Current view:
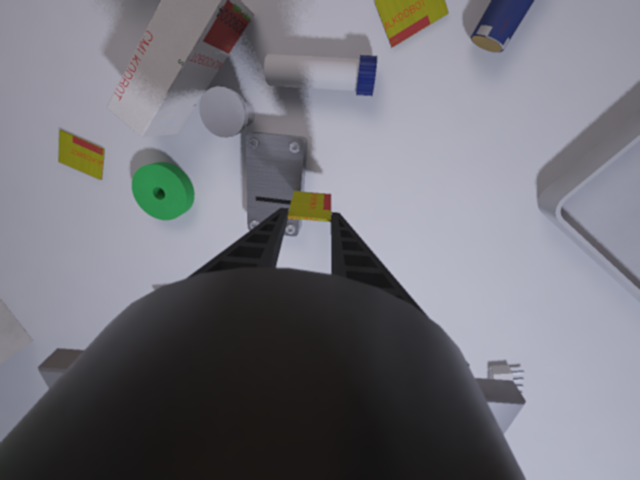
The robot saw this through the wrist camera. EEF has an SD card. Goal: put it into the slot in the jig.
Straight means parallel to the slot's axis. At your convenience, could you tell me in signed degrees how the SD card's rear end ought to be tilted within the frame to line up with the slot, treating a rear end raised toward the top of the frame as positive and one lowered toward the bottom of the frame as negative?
+11°
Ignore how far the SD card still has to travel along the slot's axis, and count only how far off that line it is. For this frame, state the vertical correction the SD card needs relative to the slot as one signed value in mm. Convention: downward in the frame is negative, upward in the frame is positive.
-5.8 mm
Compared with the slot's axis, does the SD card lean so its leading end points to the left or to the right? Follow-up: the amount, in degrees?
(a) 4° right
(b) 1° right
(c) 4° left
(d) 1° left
c
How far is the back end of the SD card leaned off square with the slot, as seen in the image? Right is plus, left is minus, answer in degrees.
4°
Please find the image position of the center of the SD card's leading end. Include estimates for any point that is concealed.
[312, 193]
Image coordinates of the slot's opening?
[274, 200]
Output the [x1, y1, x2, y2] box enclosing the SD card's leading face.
[294, 190, 331, 196]
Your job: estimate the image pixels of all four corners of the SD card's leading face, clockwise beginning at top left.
[294, 190], [331, 193], [331, 196], [294, 193]
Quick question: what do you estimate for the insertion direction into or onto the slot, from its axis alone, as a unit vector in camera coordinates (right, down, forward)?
[0.11, -0.40, 0.91]
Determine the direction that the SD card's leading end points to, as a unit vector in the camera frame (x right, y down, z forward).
[0.04, -0.57, 0.82]
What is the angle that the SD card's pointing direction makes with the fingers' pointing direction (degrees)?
7°
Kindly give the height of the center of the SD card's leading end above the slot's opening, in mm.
1.3 mm
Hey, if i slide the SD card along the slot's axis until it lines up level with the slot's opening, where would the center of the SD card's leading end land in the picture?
[312, 193]
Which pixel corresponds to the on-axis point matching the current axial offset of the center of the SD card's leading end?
[273, 201]
